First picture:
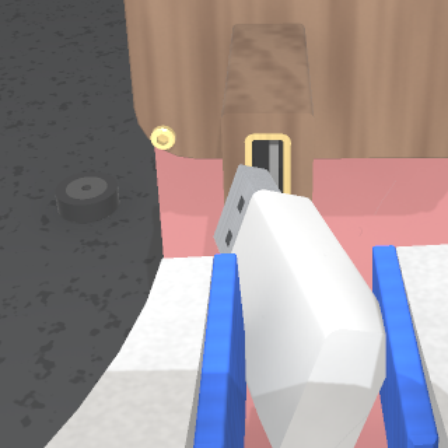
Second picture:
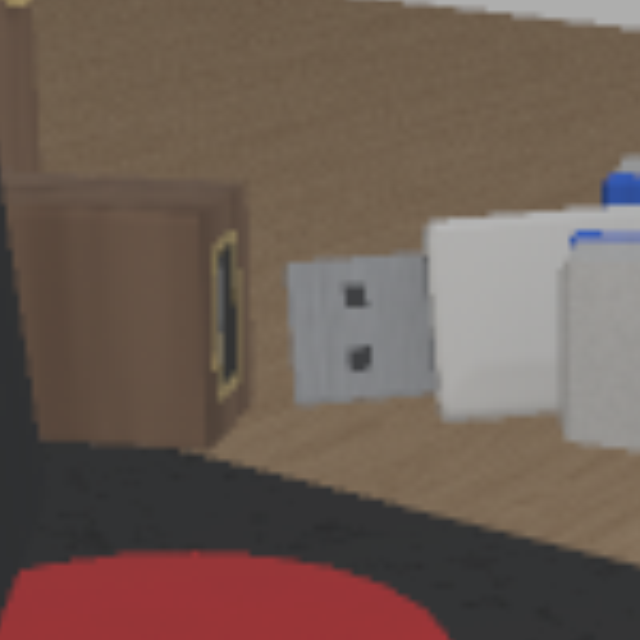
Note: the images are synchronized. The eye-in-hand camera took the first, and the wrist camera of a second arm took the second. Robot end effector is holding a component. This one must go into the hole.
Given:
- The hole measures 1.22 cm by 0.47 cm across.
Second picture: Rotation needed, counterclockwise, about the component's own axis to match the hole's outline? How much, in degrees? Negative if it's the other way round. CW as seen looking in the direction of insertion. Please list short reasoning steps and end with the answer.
Across its tip, its midline runs from (285, 265) to (296, 405)
Matched to the hole, that would run from (284, 267) to (297, 402)
So it's rolled about 21° clockwise
Final answer: +21
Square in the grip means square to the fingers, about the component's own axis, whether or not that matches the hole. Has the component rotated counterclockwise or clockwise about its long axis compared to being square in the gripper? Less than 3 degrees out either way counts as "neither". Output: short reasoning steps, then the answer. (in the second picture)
Across its tip, its midline runs from (285, 265) to (296, 405)
Square in the fingers, that would run from (284, 268) to (297, 400)
So it's rolled about 24° clockwise
Final answer: Clockwise
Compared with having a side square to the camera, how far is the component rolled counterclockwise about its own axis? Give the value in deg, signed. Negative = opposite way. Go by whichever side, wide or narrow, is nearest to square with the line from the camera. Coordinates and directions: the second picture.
-4
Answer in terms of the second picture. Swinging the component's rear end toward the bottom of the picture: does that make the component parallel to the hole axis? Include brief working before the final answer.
Tip at (290, 335)
20 mm back along its center line: (524, 315)
If it were straight, that would be at (521, 348)
The difference has a component of 33.9 px toward the top of the picture
At about 11.75 px/mm, that's 33.9 / 11.75 = 2.9 mm
Its rear end leans asin(2.9 / 20) = 8° that way, so its tip points toward the bottom of the picture
Final answer: Yes
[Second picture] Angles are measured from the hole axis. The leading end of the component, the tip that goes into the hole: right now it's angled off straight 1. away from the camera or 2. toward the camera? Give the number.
2
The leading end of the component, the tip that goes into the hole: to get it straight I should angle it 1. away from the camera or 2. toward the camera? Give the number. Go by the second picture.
1
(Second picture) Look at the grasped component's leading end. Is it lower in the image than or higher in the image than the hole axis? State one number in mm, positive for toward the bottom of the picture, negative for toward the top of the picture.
+1.5
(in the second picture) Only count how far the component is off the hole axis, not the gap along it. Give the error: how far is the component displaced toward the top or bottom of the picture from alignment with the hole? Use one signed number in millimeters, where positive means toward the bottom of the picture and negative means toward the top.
+1.5 mm
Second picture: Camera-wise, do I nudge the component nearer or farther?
farther
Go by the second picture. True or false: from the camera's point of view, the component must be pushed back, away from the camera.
True
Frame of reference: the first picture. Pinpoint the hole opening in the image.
(267, 175)
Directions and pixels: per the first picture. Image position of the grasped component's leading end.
(239, 203)
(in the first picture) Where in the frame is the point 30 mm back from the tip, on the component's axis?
(307, 339)
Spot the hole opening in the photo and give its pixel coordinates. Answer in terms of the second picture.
(226, 314)
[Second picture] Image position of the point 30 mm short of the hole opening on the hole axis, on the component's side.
(565, 334)
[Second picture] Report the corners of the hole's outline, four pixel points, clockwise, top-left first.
(216, 253), (233, 240), (237, 373), (220, 389)
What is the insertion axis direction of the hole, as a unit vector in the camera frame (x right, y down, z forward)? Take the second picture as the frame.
[-0.99, -0.05, 0.14]
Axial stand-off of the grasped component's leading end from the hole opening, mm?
6.9 mm
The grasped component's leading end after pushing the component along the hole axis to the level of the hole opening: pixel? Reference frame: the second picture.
(212, 330)
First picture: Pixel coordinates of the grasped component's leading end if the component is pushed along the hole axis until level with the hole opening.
(241, 177)
